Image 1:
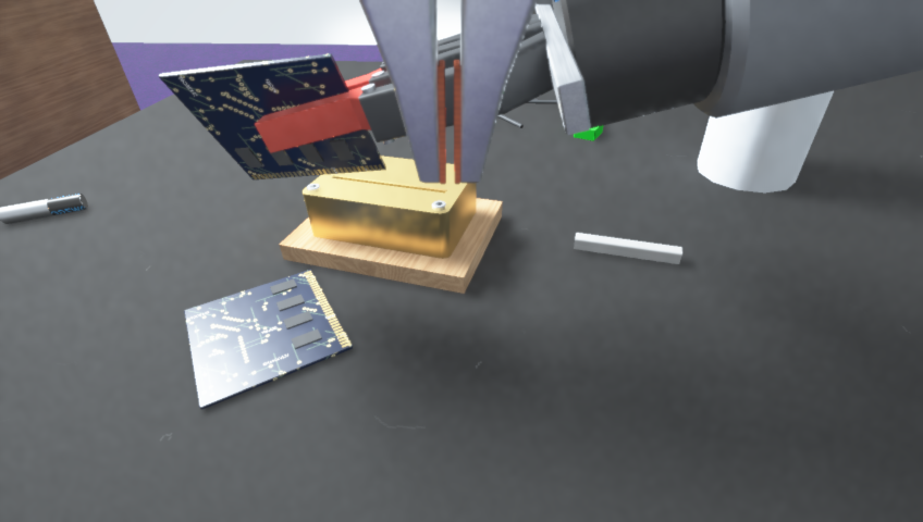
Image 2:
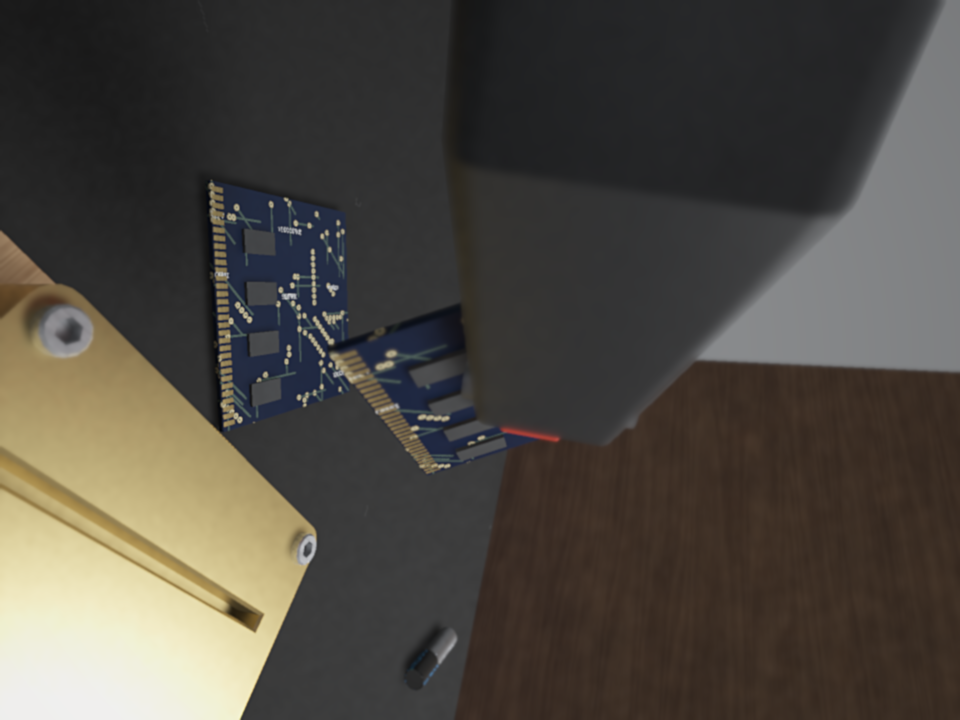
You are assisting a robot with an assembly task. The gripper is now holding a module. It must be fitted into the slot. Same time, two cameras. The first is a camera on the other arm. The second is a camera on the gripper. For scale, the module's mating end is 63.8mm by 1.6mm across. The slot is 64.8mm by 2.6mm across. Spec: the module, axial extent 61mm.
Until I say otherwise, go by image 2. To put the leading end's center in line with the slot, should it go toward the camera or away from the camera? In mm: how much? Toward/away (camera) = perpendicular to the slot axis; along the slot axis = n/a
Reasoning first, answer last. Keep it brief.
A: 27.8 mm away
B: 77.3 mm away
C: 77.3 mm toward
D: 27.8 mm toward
Image 2: leading end at (388, 426), slot at (155, 560)
Image 1: leading end at (318, 174), slot at (387, 183)
Let g be the gap along the axis, d the offset away from image 2's camera, and s the offset downward in image 2
s ≈ -28.6 mm
In image 2 it looks 30.6 mm out along the axis: 0.71 g + 0.69 d + 0.14 s = 30.6
In image 1 it looks -30.1 mm across the axis (right is positive): -1.0 d + 0.08 s = -30.1
Solving: g = 21.7 mm, d = 27.8 mm
Answer: D

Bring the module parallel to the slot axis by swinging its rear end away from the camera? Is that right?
No

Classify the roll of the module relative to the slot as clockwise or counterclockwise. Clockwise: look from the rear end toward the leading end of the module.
Counterclockwise

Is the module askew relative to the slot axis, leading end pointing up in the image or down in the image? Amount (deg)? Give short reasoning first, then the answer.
Leading end at (388, 426)
10 mm back along its center line: (434, 411)
If it were straight, that would be at (433, 431)
The difference has a component of 21.0 px up in the image
At about 4.92 px/mm, that's 21.0 / 4.92 = 4.3 mm
Its rear end leans asin(4.3 / 10) = 25° that way, so its leading end points down in the image
Answer: 25° down

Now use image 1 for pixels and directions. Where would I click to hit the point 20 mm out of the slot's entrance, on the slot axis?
(383, 147)

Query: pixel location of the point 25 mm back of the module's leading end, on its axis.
(292, 136)

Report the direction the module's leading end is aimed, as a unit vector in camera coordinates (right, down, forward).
[0.16, 0.45, 0.88]

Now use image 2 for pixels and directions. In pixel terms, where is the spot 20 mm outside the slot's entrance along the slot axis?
(259, 583)

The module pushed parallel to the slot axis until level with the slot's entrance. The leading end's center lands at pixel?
(300, 417)

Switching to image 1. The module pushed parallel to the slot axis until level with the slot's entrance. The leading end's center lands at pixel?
(327, 214)

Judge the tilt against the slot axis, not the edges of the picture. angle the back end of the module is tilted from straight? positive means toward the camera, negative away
+24°

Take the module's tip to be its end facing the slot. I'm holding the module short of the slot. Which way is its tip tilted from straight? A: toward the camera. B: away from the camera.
B
